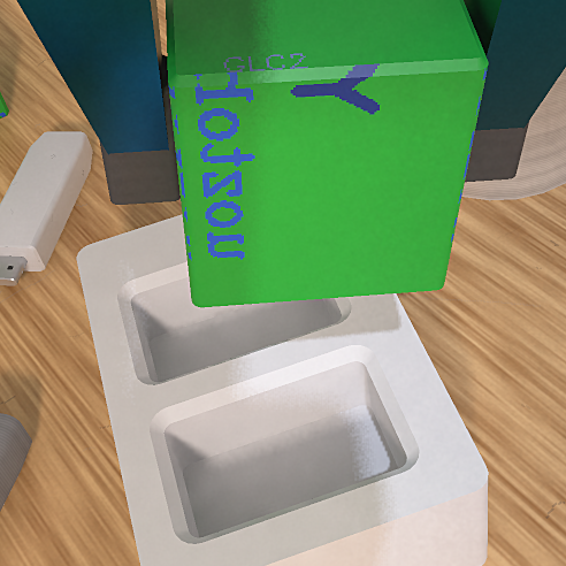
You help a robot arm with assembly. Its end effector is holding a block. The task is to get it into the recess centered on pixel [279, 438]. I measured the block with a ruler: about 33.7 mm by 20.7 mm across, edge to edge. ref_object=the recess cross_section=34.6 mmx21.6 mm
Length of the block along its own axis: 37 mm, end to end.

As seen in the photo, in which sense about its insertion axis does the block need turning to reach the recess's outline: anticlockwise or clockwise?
anticlockwise
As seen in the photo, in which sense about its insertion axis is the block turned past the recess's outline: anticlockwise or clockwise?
clockwise
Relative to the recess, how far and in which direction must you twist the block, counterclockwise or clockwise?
Twist it 11° counterclockwise.
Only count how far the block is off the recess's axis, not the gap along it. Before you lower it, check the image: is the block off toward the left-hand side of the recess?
No
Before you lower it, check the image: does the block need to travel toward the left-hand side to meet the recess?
Yes
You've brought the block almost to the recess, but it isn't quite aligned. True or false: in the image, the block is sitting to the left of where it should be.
False
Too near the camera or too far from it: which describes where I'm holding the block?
Too far from it.
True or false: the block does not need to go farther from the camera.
True
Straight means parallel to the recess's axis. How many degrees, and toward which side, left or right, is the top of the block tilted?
9 degrees, right
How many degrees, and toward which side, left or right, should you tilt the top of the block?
9 degrees, left
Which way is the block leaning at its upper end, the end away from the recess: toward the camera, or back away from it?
Toward the camera
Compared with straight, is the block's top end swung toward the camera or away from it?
The top end is swung toward the camera.
